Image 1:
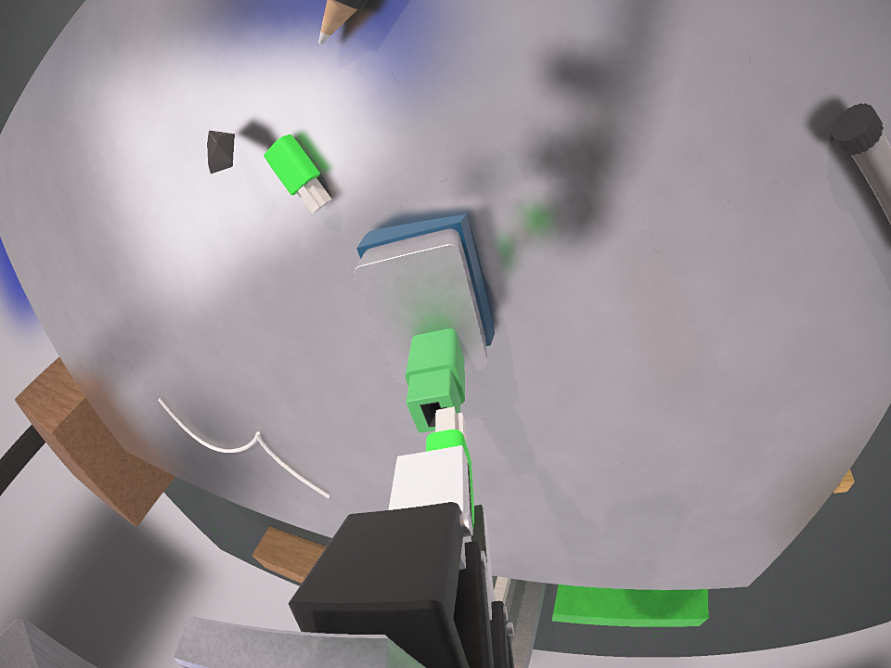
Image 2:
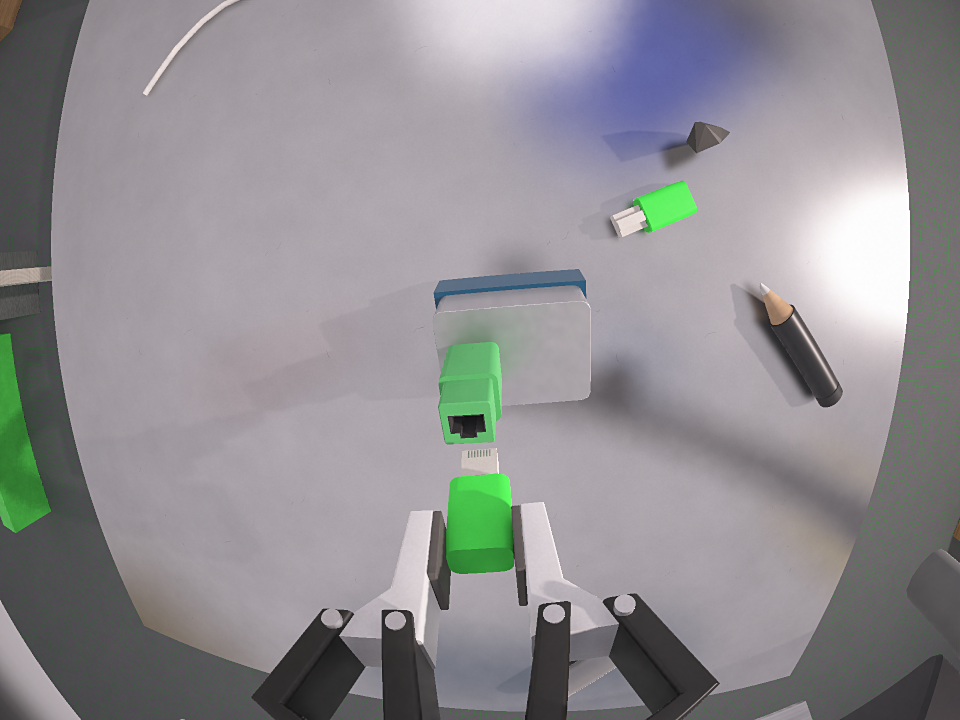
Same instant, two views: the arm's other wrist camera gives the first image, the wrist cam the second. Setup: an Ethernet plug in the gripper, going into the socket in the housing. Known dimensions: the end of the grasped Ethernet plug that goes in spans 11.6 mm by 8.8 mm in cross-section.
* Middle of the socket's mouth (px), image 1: (433, 414)
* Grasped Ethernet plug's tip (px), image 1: (449, 420)
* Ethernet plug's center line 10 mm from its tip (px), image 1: (449, 438)
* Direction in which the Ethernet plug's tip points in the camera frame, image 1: [0.00, -0.49, 0.87]
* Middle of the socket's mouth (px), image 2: (466, 424)
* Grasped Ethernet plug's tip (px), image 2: (480, 456)
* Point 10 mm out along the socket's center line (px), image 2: (464, 441)
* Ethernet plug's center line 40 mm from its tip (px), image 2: (480, 552)
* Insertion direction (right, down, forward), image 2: [0.05, -0.45, 0.89]
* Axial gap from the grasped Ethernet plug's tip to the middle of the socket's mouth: 8.9 mm
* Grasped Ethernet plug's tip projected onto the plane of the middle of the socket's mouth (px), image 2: (481, 440)
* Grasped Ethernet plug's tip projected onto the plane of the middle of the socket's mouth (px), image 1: (449, 403)
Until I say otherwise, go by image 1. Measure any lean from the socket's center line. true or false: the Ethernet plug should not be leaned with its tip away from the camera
true
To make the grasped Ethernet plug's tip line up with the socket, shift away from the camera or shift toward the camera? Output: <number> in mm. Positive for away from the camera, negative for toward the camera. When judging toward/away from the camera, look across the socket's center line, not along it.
6.4
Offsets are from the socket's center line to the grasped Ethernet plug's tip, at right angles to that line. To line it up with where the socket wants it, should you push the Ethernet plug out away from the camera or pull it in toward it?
Push out
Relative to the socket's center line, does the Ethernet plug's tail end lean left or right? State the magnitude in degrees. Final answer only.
Right, 1.6°
